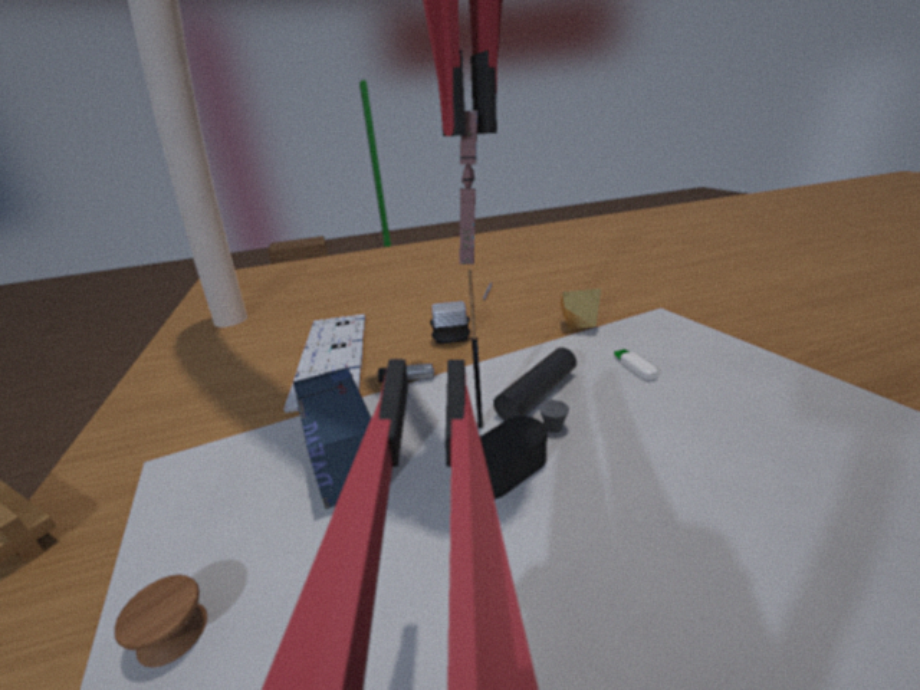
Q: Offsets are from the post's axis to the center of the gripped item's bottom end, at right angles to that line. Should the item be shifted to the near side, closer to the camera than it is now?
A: No
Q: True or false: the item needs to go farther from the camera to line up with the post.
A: True
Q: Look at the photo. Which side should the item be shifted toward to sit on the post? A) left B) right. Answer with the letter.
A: B
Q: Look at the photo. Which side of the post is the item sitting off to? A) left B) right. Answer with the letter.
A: A
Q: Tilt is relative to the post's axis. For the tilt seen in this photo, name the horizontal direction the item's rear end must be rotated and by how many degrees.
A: Left, 4.9°
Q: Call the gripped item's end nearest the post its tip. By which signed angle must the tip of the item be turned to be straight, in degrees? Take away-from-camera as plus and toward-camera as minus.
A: +5.1°
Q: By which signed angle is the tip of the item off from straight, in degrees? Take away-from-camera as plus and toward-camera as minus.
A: -5.1°
